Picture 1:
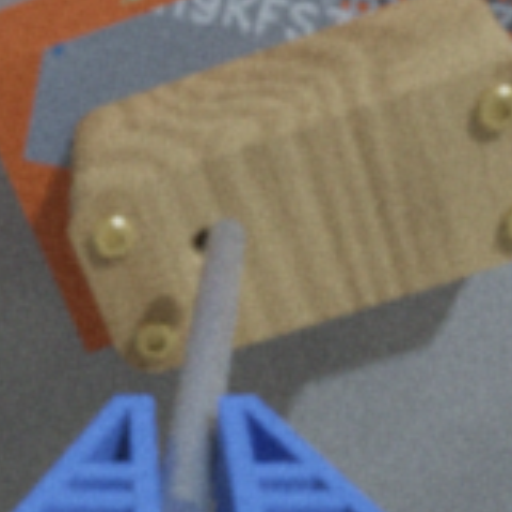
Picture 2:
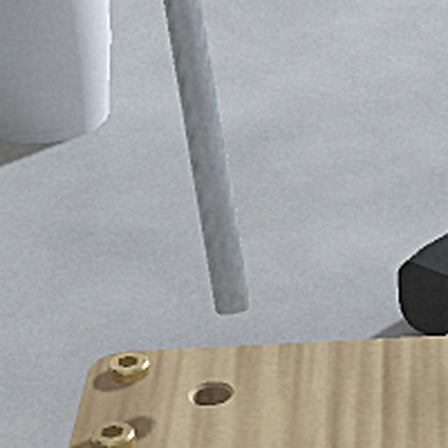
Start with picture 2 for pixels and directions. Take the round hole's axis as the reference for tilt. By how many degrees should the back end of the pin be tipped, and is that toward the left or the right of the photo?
3°, toward the right.
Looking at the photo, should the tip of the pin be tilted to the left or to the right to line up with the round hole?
To the left.
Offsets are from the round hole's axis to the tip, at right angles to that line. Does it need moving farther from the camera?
No.
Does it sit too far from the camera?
Yes.
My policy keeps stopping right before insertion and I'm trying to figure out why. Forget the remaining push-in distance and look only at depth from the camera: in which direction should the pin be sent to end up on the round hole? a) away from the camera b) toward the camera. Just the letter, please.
b
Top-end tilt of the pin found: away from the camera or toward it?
The top end is tilted 11° away from the camera.
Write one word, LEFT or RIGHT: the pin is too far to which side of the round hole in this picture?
RIGHT
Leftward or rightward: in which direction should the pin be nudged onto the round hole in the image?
Leftward
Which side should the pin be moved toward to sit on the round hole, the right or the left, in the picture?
left
